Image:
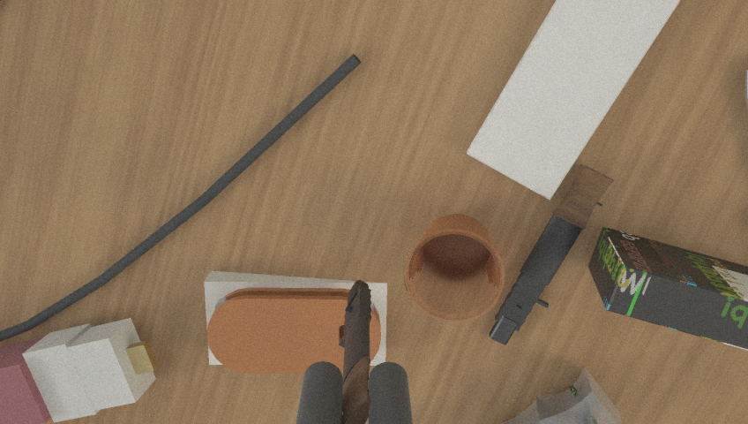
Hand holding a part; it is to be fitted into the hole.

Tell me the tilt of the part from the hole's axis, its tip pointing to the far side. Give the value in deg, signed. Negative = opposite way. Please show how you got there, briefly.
If it were straight, the part would be seen about 24° from end-on
It's seen about 24° from end-on
Its tail end leans 24 - 24 = 0°
So: 0
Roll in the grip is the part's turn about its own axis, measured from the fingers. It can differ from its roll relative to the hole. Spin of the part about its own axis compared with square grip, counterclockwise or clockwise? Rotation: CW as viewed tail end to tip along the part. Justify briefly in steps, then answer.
Across its tip, its midline runs from (351, 287) to (364, 293)
Square in the fingers, that would run from (350, 290) to (365, 290)
So it's rolled about 29° clockwise
So: clockwise
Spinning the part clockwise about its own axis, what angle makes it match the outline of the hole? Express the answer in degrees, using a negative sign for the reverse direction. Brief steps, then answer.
Across its tip, its midline runs from (351, 287) to (364, 293)
Matched to the hole, that would run from (350, 290) to (365, 290)
So it's rolled about 29° clockwise
So: -29
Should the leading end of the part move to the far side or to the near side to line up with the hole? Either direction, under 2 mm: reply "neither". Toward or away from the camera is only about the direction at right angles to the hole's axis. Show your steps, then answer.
Tip at (358, 290), hole at (345, 334)
Gap along the axis ≈ 29.9 mm
Pushed straight in, it lands at (359, 257)
Its miss has a component of 77.6 px to the near side
Scale that way ≈ 2.48 px/mm
Offset = 77.6 / 2.48 = 31.3 mm
So: far side
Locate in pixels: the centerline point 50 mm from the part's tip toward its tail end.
(356, 370)
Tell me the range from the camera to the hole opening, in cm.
26.3 cm
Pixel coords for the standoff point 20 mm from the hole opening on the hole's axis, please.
(344, 361)
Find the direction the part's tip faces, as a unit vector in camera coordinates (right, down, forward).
[-0.01, -0.29, 0.96]
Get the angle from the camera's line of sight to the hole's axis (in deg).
27°
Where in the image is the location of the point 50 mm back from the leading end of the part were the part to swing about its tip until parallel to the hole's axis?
(356, 370)
